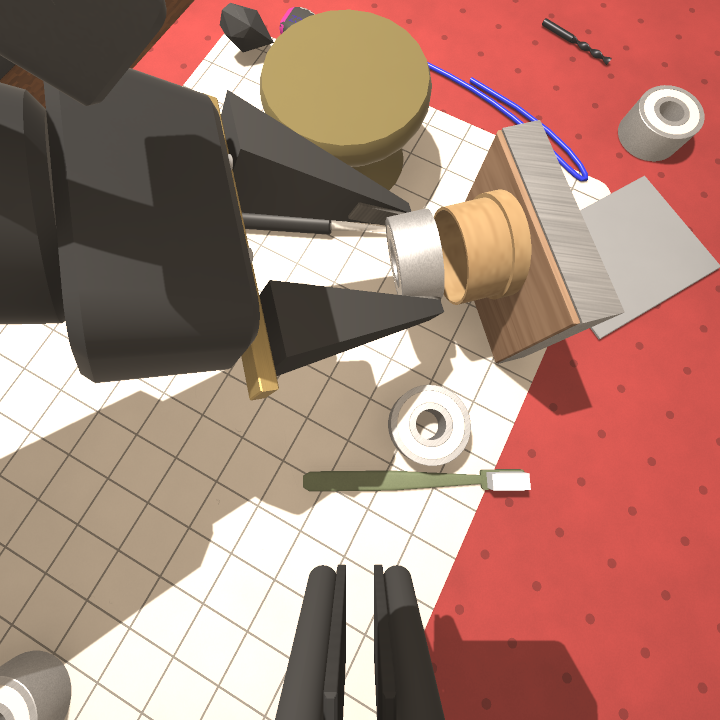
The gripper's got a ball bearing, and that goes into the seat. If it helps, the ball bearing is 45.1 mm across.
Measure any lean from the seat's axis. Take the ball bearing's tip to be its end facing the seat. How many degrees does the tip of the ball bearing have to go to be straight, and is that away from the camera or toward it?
7°, away from the camera
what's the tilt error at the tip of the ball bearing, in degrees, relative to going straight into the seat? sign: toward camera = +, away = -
+7°
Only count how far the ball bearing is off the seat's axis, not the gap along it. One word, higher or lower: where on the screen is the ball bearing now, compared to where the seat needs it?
higher
